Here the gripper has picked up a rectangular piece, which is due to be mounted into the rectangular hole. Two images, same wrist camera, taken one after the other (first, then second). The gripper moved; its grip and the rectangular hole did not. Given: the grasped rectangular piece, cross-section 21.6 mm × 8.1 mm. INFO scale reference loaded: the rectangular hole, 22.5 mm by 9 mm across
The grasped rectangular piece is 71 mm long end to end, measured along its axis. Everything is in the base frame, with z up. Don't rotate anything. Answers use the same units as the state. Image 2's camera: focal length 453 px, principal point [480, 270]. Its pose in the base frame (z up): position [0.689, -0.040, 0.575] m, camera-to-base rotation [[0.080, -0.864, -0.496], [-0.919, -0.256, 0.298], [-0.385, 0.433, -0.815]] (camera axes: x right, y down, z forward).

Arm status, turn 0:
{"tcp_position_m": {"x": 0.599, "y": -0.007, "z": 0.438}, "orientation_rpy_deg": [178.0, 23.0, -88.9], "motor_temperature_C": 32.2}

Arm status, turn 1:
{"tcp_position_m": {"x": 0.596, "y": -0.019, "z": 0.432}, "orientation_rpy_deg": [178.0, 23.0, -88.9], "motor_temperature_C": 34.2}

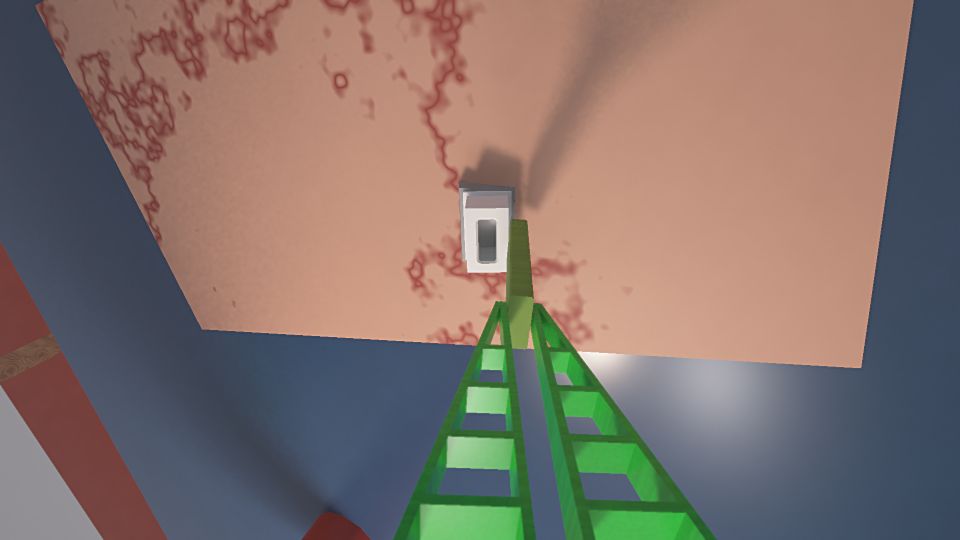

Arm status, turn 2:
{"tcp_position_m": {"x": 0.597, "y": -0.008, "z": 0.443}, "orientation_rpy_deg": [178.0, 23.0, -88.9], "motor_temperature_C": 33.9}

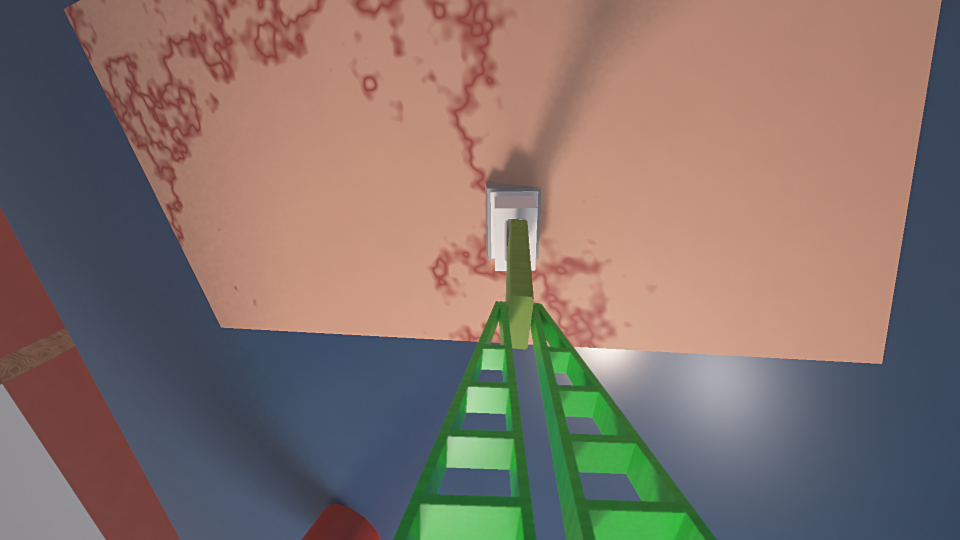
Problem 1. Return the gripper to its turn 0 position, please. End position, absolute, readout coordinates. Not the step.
{"x": 0.599, "y": -0.007, "z": 0.438}
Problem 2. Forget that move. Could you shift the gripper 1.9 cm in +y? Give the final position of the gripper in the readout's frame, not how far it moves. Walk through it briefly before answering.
Now at {"x": 0.597, "y": -0.008, "z": 0.443}
Move by {"x": 0.000, "y": 0.019, "z": 0.000}
x: 0.597 + 0.000 = 0.597
y: -0.008 + 0.019 = 0.011
z: 0.443 + 0.000 = 0.443
Answer: {"x": 0.597, "y": 0.011, "z": 0.443}
